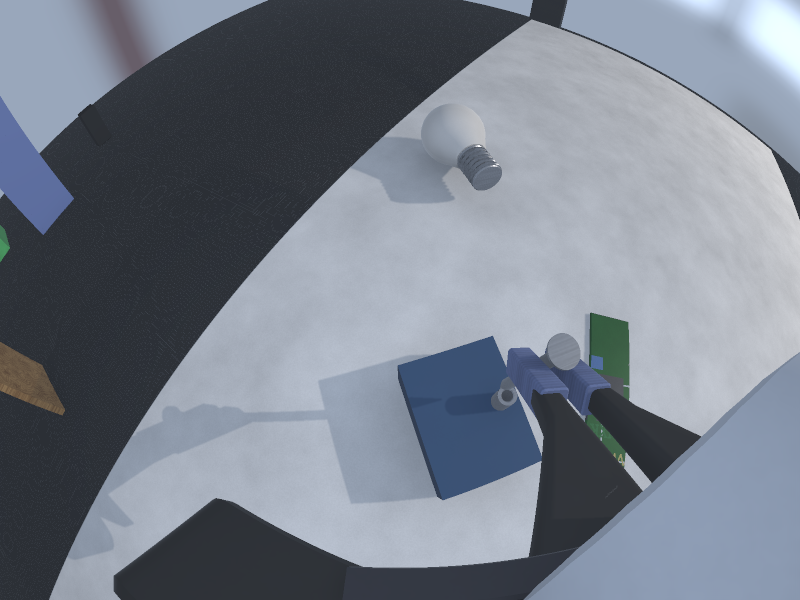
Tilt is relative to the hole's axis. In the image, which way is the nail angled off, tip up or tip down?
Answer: Tip up

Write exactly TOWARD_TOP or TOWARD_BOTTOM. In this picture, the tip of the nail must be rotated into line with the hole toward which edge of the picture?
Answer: TOWARD_BOTTOM

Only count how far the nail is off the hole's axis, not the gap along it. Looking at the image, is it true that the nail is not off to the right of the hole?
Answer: Yes

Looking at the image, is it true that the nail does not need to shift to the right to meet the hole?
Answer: No

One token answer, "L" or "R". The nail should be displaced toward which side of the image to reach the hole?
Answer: R

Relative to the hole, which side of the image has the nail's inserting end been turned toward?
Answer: Left

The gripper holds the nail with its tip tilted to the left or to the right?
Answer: The tip is tilted to the left.

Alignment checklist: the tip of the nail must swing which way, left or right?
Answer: right

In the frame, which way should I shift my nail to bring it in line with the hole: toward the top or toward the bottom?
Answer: bottom

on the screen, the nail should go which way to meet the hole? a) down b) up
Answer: a

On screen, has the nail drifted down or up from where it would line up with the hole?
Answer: Up
